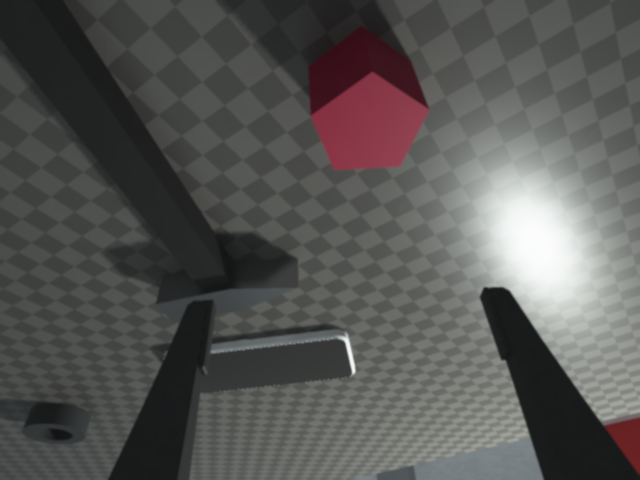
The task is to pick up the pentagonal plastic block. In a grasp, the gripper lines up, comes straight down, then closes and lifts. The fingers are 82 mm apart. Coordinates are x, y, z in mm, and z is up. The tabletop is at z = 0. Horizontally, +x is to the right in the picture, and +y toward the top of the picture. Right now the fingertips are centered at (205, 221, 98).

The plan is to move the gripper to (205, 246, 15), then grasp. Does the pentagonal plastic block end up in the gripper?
Yes.

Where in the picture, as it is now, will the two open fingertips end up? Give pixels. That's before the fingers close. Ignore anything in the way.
(227, 89) and (437, 81)

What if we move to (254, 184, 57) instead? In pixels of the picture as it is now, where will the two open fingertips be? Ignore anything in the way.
(355, 270) and (544, 261)

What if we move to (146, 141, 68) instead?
(125, 351) and (297, 343)

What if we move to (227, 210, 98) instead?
(287, 319) and (538, 308)

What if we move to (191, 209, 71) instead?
(189, 262) and (413, 252)

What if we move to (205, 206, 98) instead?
(222, 329) and (469, 318)

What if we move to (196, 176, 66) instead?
(218, 303) and (410, 294)

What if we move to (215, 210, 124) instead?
(243, 401) and (530, 387)

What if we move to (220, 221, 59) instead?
(266, 213) and (489, 204)
